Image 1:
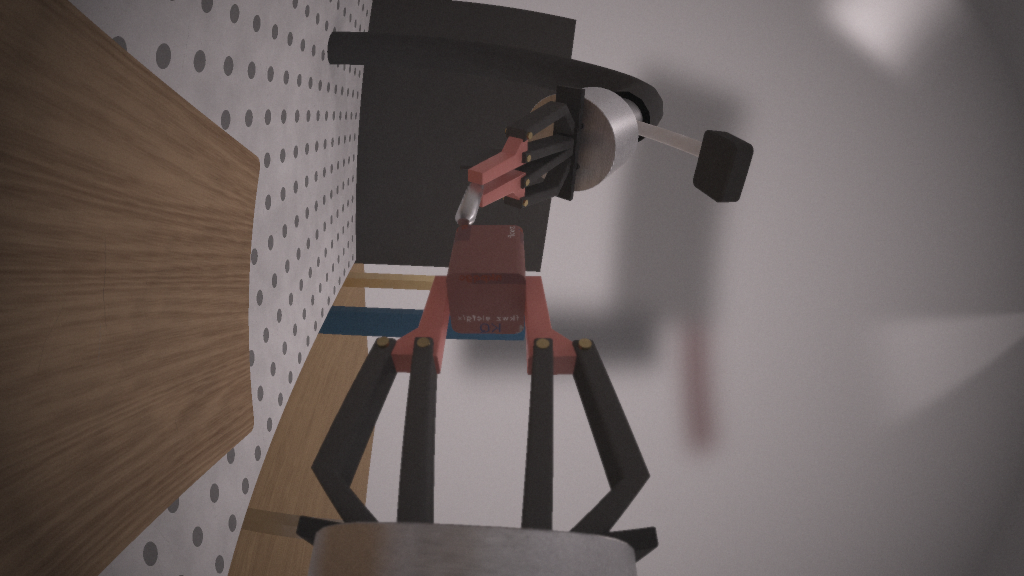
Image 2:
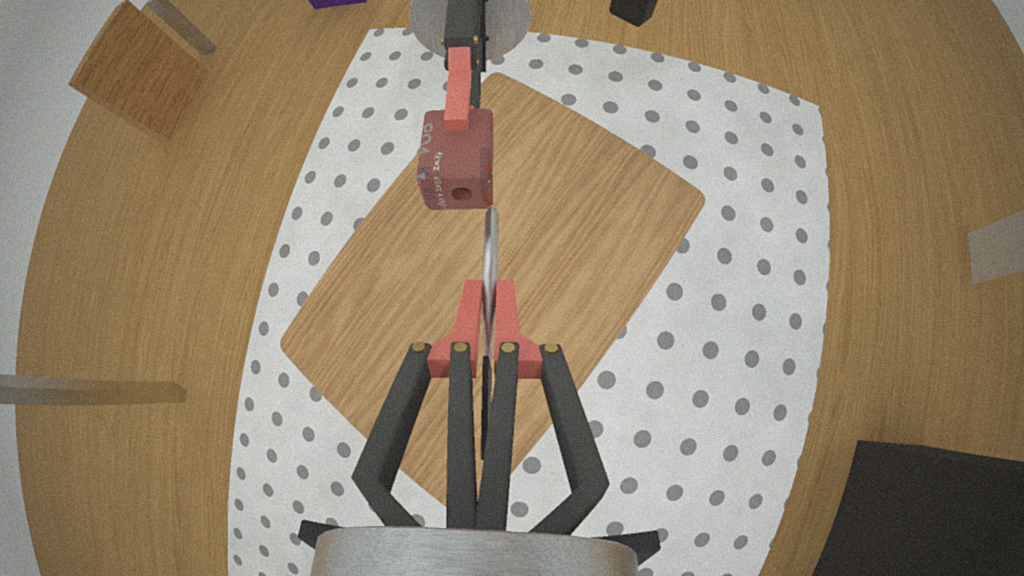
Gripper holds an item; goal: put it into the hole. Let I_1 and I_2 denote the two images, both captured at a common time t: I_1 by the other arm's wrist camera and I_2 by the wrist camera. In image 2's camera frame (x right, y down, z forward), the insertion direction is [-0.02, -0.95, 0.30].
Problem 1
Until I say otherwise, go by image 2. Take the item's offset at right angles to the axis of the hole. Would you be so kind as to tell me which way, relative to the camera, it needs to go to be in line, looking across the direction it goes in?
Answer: Toward the camera
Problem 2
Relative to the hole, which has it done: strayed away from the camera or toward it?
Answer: away
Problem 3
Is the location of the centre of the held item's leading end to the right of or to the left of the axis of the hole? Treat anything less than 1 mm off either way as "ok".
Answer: right
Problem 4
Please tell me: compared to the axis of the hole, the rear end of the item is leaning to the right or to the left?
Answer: left
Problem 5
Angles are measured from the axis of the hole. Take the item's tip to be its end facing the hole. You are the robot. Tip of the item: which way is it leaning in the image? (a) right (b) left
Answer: a
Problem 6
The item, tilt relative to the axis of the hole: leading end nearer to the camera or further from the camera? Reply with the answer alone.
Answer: further
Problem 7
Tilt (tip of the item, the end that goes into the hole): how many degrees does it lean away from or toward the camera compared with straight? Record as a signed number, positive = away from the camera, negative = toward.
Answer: 4°
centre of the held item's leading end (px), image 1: (463, 222)
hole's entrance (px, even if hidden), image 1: (491, 248)
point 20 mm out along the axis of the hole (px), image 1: (492, 227)
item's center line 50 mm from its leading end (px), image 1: (477, 182)
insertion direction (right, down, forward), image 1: [0.01, 0.63, -0.78]
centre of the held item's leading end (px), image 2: (492, 210)
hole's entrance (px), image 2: (461, 194)
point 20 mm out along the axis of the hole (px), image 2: (460, 233)
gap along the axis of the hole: 1.5 mm
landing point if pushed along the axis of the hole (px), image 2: (492, 207)
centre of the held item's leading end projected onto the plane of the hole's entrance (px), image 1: (463, 223)
